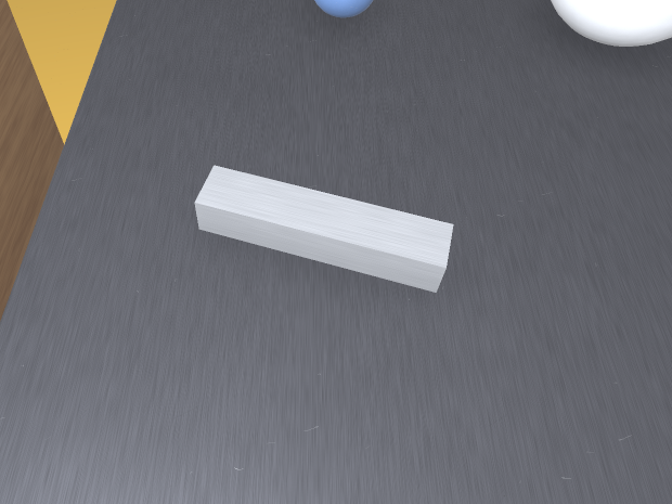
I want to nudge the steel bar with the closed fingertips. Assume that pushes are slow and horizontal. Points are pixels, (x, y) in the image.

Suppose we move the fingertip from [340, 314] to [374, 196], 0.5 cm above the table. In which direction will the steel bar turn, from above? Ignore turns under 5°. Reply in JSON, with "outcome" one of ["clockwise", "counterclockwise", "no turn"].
{"outcome": "counterclockwise"}
